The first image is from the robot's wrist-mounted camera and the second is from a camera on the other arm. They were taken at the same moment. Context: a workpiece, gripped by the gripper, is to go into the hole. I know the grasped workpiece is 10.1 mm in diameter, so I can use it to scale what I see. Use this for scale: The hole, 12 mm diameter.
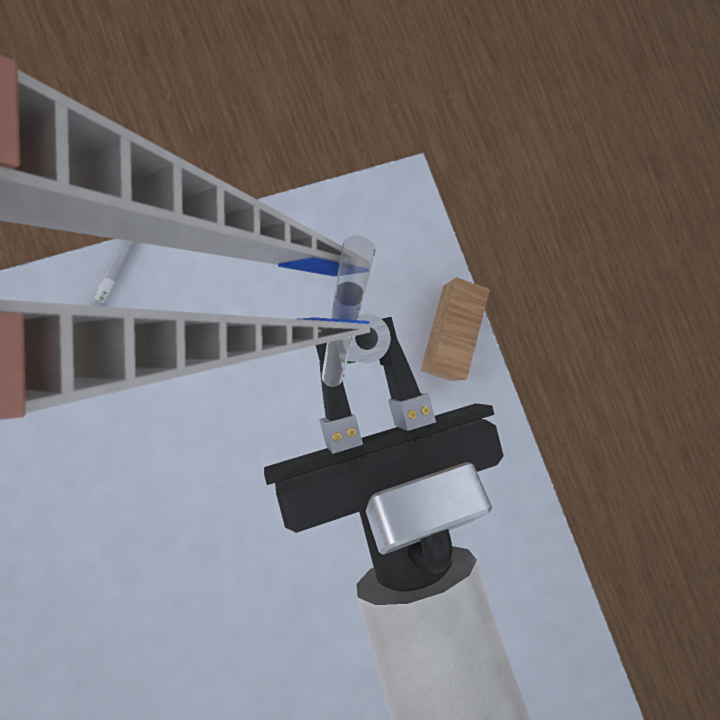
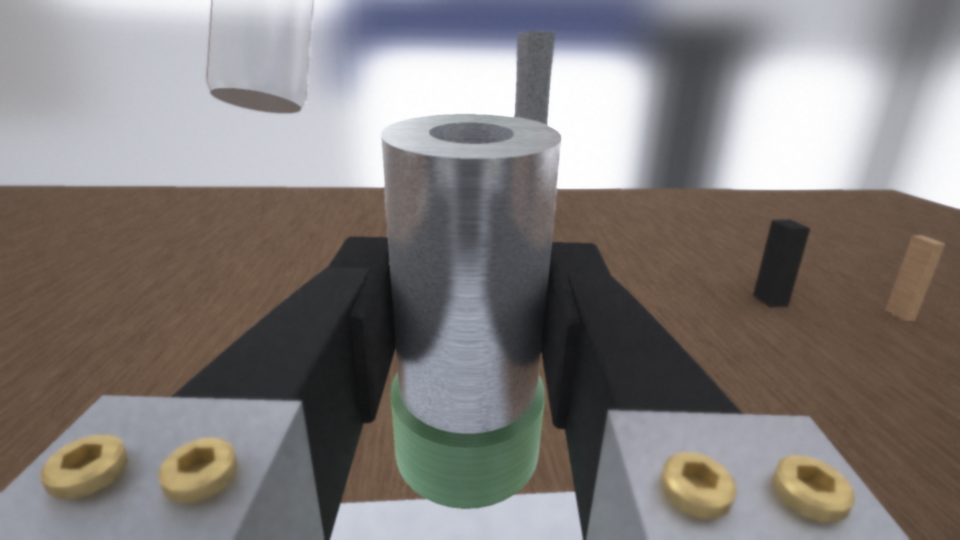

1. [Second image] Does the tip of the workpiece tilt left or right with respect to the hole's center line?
Left
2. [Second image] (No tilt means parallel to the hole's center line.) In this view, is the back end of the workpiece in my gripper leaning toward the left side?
No
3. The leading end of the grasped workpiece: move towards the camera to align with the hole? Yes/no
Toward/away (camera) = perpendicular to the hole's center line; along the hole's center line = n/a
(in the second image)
No
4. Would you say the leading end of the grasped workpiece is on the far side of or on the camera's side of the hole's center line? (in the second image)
Camera's side
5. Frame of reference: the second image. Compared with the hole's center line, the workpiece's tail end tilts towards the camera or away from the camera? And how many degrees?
26° away
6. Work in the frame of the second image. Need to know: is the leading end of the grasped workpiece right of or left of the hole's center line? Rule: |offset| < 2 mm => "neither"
Left
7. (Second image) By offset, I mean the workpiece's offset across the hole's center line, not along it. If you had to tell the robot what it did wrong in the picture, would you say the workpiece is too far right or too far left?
I'd say it's too far left.
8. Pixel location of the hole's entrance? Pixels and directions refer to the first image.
[366, 338]
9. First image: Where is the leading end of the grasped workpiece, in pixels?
[332, 378]
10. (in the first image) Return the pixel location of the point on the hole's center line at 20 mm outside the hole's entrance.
[376, 337]
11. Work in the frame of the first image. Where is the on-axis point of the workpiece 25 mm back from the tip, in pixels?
[336, 355]
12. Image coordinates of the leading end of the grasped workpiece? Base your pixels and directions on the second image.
[257, 101]
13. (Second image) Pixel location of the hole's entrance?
[471, 132]
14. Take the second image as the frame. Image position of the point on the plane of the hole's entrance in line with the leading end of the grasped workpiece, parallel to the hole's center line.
[267, 158]
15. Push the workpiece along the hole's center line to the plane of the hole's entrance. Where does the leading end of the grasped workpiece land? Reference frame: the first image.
[330, 377]
